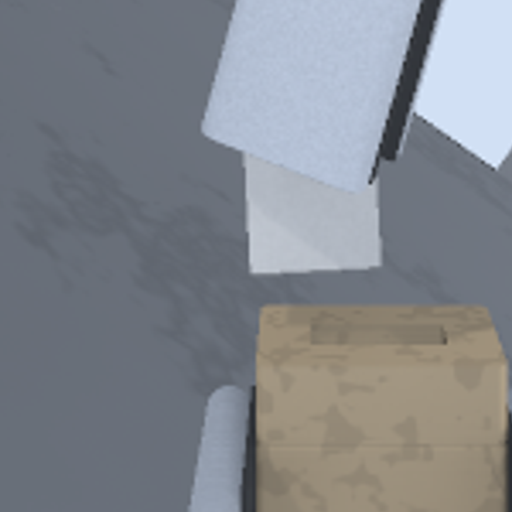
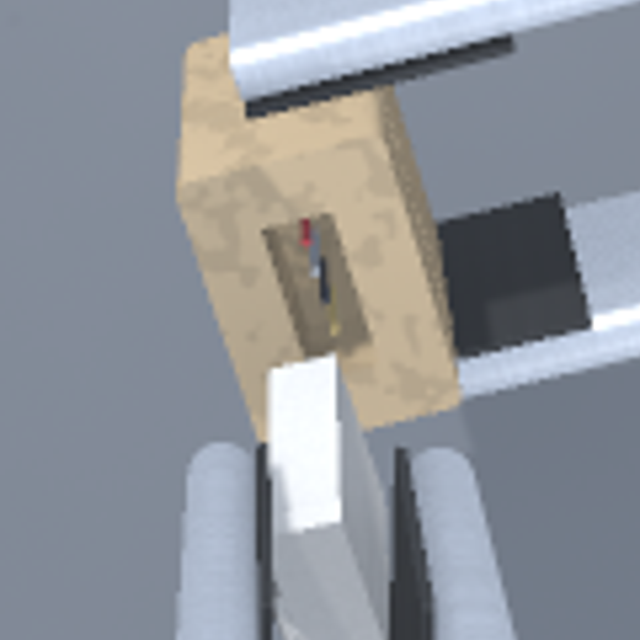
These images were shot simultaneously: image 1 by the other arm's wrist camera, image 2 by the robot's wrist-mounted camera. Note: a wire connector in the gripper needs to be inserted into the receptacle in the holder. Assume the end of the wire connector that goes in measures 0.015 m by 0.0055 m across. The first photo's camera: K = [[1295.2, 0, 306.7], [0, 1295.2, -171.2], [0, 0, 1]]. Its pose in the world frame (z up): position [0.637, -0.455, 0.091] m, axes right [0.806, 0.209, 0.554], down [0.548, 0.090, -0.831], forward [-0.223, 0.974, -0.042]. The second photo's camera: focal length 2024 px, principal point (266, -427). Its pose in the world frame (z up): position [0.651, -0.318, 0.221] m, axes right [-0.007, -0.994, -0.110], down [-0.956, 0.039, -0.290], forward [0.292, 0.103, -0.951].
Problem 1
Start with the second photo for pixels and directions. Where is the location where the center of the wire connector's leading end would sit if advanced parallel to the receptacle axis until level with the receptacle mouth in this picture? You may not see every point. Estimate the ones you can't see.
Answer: (324, 371)

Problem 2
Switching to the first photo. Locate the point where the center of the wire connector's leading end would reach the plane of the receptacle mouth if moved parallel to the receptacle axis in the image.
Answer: (315, 328)

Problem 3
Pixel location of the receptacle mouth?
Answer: (377, 333)

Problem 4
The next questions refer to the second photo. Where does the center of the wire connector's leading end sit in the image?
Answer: (327, 431)

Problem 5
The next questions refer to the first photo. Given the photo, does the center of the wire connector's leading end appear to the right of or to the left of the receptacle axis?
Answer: left

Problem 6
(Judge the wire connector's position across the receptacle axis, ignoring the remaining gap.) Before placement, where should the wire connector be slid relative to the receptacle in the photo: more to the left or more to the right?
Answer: It should be slid more to the right.

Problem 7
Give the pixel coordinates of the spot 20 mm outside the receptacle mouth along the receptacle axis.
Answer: (377, 160)

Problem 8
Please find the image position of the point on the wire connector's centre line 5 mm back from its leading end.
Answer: (313, 222)

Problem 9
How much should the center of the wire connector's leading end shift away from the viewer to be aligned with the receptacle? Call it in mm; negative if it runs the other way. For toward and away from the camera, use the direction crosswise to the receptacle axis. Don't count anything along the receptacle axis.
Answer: -1.5

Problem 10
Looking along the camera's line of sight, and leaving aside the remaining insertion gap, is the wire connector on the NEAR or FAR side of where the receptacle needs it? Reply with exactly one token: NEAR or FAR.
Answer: FAR

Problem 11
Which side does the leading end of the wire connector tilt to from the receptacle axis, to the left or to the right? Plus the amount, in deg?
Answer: 3° right

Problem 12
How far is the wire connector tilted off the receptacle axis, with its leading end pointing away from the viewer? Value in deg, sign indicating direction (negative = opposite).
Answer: -2

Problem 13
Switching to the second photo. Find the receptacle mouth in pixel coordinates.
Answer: (321, 298)

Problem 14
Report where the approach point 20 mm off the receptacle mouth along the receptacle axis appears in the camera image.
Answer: (330, 464)

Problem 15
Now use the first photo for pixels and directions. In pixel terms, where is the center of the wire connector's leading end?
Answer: (315, 265)

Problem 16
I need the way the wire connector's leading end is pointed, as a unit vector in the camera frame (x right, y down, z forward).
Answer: [0.05, 1.00, -0.03]

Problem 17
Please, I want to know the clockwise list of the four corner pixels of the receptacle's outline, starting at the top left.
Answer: (310, 323), (442, 323), (448, 344), (310, 344)

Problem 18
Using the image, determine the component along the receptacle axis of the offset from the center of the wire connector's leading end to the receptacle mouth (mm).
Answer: 7.3

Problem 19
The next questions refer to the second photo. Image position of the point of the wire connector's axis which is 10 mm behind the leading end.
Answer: (330, 526)

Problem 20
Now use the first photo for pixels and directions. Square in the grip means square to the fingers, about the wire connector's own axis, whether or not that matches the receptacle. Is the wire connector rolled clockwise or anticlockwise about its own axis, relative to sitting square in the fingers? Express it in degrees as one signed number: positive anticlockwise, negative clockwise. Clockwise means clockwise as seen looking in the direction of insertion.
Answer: 18
